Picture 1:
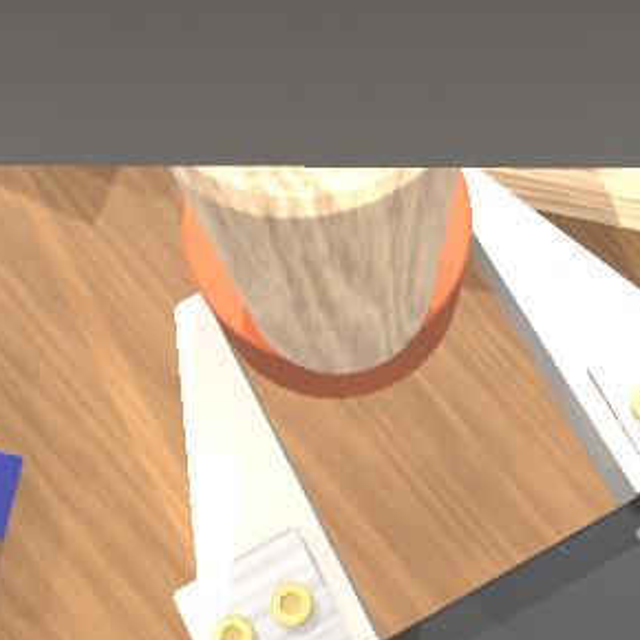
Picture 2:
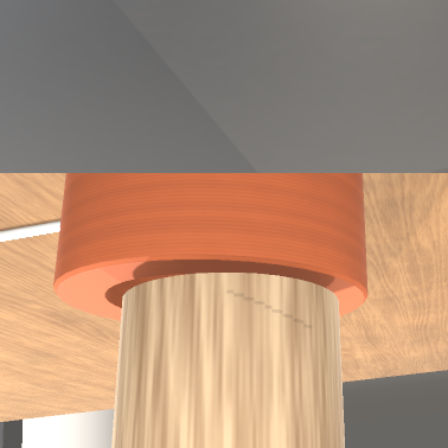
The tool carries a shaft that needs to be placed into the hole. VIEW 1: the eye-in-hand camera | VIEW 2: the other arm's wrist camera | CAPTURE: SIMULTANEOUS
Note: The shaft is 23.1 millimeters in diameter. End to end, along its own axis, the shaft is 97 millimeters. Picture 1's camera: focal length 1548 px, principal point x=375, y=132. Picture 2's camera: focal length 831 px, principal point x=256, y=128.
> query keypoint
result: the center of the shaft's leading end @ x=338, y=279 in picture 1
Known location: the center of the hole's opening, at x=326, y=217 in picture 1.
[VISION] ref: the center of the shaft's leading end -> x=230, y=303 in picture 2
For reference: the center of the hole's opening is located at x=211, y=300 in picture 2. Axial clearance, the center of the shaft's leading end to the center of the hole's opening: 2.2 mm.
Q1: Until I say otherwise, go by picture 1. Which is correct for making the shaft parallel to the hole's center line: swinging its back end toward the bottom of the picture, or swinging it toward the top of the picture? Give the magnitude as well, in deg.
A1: 2° up
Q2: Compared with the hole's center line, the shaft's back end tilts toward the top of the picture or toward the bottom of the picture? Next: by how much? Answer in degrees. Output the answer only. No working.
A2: 2° down
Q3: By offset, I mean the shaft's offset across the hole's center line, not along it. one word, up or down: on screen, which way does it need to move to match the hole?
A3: up
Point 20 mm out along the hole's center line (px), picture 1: x=319, y=174
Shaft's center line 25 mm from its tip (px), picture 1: x=333, y=239
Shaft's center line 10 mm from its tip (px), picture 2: x=229, y=400
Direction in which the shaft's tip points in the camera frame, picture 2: [0.00, -0.89, 0.45]
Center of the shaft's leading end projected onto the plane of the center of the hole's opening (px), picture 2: x=231, y=283
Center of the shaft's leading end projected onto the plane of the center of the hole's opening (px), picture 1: x=339, y=282
